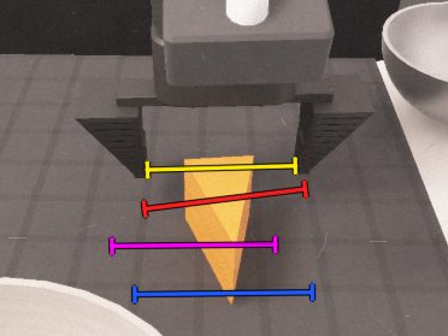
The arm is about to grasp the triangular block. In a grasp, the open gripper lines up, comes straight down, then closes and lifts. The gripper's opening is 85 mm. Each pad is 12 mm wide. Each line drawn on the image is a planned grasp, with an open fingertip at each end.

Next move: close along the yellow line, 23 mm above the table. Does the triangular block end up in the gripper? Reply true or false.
false
